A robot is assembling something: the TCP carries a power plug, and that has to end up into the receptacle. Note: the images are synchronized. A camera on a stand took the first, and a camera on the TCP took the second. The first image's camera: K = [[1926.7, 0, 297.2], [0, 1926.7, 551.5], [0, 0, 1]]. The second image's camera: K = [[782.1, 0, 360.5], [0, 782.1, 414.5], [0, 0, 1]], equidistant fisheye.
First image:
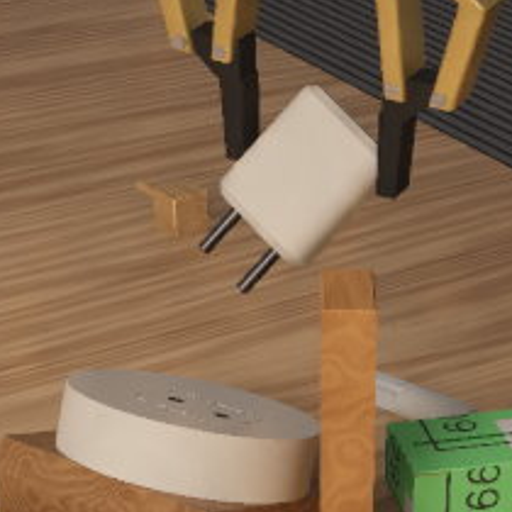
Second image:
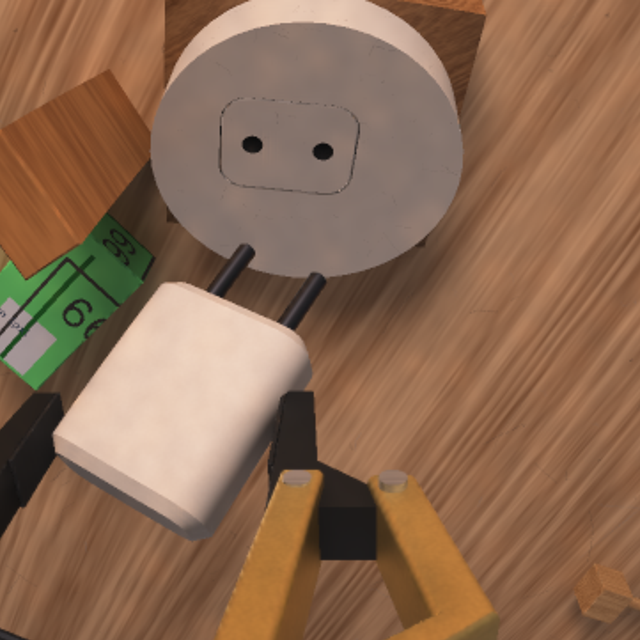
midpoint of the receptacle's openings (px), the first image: [198, 407]
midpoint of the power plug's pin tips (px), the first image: [221, 270]
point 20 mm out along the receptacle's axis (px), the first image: [210, 348]
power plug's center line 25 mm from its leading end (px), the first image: [274, 212]
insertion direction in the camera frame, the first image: [-0.20, 0.95, 0.25]
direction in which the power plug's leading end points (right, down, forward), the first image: [-0.68, 0.70, 0.23]
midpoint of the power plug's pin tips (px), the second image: [283, 262]
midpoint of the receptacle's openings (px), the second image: [287, 148]
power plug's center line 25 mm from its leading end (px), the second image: [223, 347]
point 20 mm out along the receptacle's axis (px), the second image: [282, 192]
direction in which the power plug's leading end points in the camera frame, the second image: [0.48, -0.80, 0.36]
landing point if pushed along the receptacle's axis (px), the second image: [295, 151]
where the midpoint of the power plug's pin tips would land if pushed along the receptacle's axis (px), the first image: [195, 405]

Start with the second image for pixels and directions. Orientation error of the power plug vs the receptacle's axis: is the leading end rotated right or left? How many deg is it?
26 degrees right

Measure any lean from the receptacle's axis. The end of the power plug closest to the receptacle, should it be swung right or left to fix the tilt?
It should be swung left.

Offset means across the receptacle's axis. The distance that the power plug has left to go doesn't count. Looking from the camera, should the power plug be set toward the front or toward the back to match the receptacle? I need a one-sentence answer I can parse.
It should be set toward the front.

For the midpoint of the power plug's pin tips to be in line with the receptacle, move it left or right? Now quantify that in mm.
2 mm left

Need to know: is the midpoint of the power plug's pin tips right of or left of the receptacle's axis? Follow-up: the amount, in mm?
2 mm right

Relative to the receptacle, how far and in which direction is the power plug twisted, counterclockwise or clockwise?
It's twisted 8° counterclockwise.

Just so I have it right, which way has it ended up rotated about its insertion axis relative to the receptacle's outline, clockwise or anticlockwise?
Anticlockwise

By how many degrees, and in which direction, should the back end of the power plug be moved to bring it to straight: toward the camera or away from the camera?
17°, toward the camera

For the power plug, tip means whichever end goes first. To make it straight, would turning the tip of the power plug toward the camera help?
No

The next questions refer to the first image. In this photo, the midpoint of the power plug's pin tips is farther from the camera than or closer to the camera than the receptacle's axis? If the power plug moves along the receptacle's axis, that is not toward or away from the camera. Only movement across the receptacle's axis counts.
farther
